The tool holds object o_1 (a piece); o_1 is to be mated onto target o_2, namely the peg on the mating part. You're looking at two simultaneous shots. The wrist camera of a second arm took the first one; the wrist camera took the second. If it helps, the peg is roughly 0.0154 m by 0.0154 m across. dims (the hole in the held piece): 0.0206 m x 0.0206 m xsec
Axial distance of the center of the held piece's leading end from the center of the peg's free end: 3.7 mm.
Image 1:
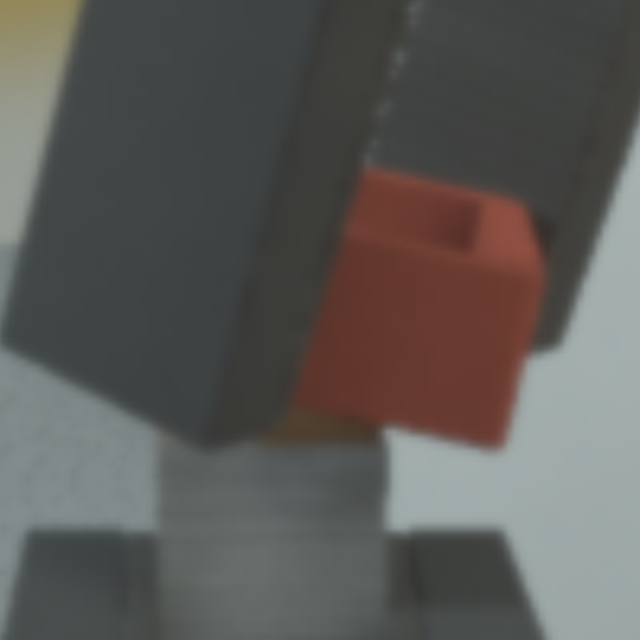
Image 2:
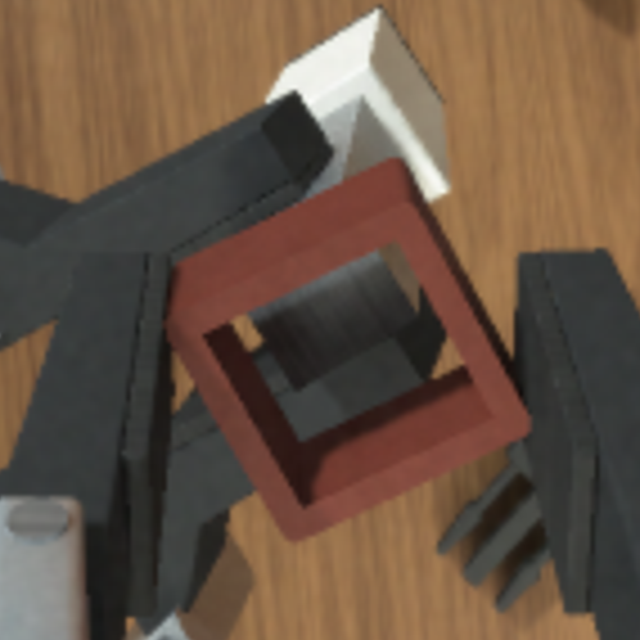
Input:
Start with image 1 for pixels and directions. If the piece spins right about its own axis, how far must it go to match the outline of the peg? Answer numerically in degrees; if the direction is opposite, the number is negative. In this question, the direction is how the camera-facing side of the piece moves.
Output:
6
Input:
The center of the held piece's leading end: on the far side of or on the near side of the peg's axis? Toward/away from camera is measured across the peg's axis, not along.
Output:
Far side
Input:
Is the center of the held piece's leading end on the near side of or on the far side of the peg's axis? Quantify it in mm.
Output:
Far side, 2 mm
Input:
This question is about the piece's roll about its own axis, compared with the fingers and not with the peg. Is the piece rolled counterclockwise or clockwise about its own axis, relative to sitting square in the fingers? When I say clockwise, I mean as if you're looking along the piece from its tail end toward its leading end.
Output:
Counterclockwise
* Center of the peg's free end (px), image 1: (267,414)
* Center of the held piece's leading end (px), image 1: (308,356)
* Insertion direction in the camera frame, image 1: [0.00, 1.00, 0.09]
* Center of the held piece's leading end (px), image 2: (343,318)
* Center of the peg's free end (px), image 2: (317,292)
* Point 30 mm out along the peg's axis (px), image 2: (296,389)
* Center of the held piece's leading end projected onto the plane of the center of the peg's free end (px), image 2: (344,308)
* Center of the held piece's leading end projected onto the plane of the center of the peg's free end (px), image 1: (307,408)
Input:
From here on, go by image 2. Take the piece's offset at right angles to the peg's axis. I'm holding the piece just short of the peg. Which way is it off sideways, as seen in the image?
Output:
Right.
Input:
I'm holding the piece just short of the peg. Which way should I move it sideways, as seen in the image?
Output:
Left.
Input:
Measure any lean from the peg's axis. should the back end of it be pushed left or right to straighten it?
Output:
left
